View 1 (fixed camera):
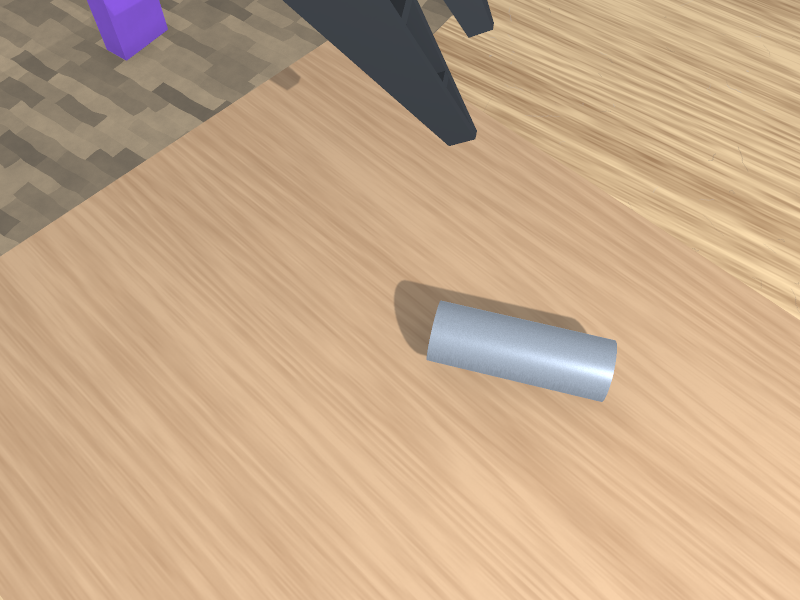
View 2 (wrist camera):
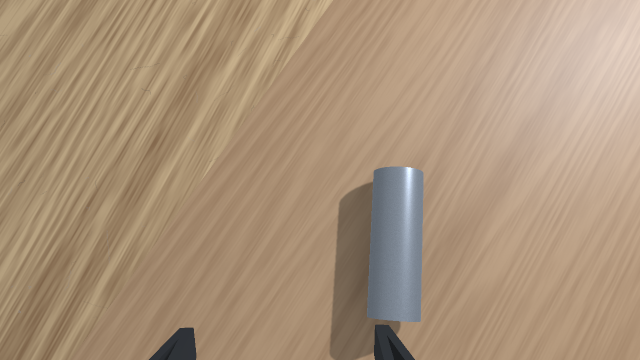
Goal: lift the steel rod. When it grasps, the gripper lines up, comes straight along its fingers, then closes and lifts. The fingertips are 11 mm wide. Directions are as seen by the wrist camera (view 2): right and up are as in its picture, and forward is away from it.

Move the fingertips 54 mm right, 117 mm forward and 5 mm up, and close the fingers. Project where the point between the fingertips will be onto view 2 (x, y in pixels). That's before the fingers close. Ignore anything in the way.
(394, 258)

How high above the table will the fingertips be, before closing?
8 mm

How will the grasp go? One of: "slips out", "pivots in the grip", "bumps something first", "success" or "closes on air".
success

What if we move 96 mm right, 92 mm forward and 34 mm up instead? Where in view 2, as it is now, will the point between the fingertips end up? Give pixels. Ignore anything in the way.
(484, 211)
